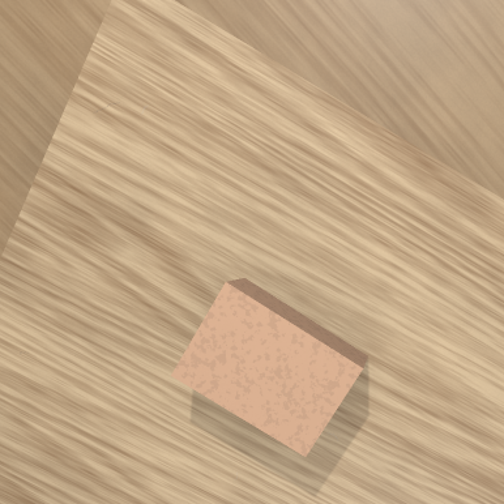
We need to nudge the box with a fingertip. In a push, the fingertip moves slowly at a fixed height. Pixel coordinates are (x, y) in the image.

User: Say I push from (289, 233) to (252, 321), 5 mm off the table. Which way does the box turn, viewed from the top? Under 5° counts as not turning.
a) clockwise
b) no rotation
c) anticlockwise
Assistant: c
